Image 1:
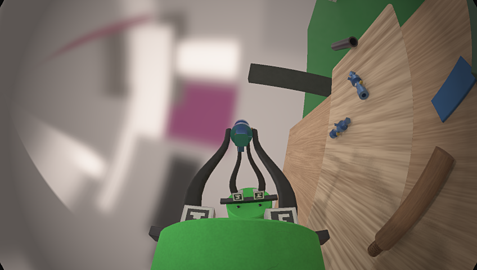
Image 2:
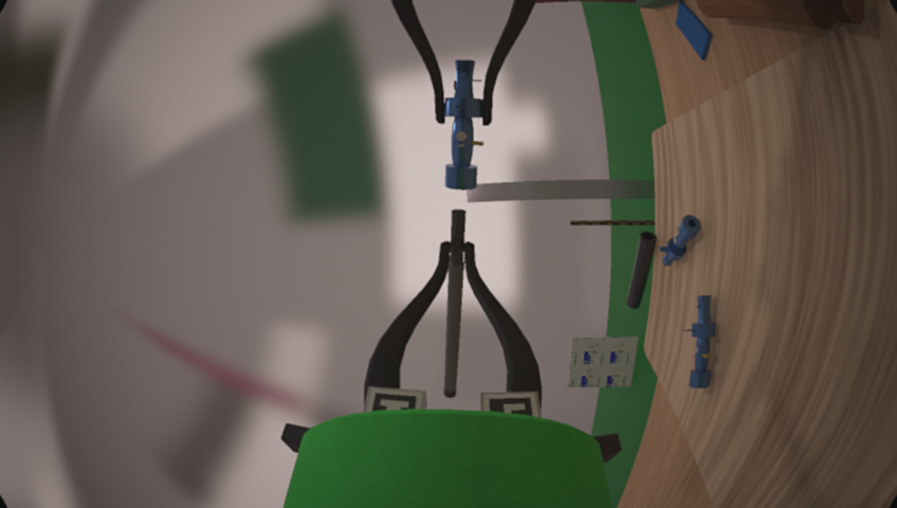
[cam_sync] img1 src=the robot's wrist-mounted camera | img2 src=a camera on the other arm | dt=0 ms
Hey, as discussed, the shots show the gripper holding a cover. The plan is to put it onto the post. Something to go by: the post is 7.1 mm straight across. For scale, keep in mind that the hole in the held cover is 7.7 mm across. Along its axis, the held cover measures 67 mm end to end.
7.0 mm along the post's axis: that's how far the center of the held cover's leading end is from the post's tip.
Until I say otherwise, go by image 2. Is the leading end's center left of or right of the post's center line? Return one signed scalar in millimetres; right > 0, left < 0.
0.4
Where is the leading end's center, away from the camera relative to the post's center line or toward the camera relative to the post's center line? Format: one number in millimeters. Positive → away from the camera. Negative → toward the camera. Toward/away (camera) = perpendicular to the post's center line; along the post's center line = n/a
22.2
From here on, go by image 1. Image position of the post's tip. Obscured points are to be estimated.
(242, 144)
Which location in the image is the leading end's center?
(241, 126)
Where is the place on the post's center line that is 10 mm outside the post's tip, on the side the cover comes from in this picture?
(243, 146)
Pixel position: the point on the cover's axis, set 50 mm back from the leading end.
(241, 135)
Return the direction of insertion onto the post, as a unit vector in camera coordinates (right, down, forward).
[0.02, -0.20, 0.98]
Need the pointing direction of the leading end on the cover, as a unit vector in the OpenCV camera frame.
[0.02, -0.20, 0.98]
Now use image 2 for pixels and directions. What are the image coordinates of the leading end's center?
(460, 186)
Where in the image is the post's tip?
(458, 210)
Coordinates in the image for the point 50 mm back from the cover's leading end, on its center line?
(464, 93)
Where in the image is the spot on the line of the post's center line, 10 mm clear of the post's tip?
(459, 190)
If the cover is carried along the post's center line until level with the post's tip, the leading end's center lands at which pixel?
(460, 199)
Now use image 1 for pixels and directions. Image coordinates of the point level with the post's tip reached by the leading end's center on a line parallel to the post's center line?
(241, 125)
